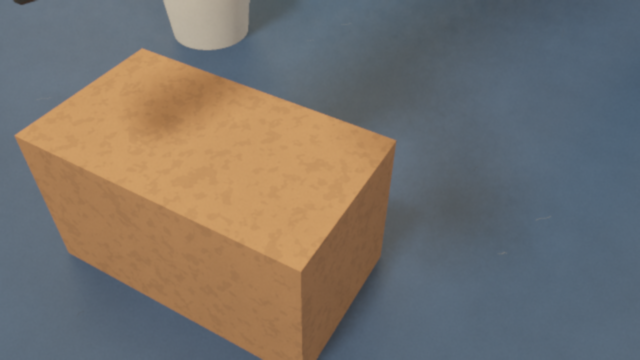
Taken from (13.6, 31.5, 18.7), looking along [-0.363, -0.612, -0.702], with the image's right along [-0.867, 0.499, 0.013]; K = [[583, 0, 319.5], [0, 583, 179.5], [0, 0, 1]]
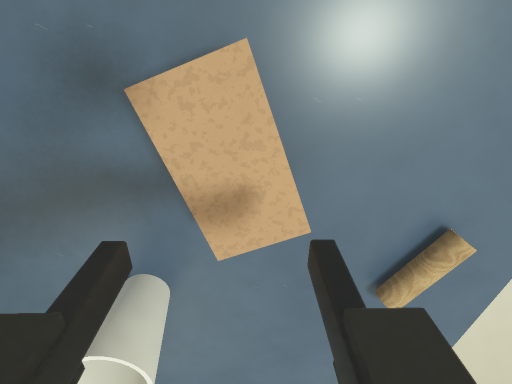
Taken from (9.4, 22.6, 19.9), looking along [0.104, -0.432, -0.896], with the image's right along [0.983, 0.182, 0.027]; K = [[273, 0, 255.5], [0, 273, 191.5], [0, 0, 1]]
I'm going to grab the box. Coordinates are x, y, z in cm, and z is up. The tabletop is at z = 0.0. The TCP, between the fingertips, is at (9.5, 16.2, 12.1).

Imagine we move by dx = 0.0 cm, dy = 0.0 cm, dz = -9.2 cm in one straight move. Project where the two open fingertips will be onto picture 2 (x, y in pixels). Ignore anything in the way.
(184, 163) and (280, 163)

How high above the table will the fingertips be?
2.9 cm

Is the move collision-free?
No

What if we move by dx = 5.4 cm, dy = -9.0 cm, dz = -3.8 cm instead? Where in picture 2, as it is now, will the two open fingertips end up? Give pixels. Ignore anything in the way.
(241, 336) and (339, 335)

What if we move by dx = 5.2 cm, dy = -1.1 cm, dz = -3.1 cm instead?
(263, 245) and (390, 244)

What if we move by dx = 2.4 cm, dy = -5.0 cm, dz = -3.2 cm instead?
(199, 294) and (313, 292)

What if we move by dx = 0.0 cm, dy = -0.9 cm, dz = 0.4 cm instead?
(127, 280) and (303, 278)
